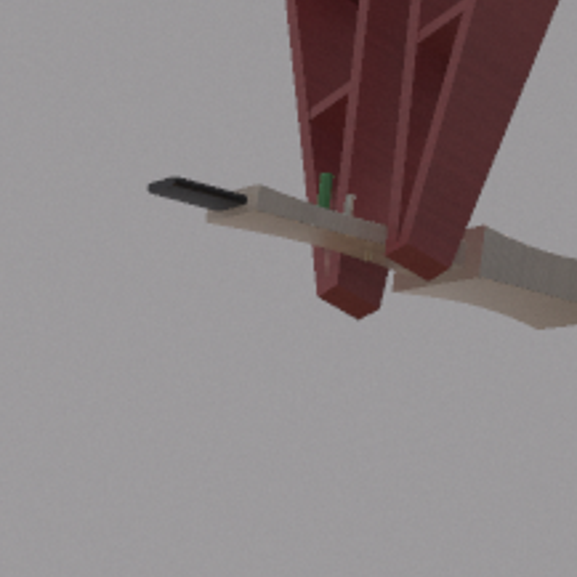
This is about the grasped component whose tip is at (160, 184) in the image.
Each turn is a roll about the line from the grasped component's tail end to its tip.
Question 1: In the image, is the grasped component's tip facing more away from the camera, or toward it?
toward
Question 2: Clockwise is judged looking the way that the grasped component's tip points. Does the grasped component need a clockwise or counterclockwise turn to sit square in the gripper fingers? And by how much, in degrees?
17° clockwise
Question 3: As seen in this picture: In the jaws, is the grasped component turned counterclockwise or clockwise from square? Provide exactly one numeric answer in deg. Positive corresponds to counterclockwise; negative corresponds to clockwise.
-17
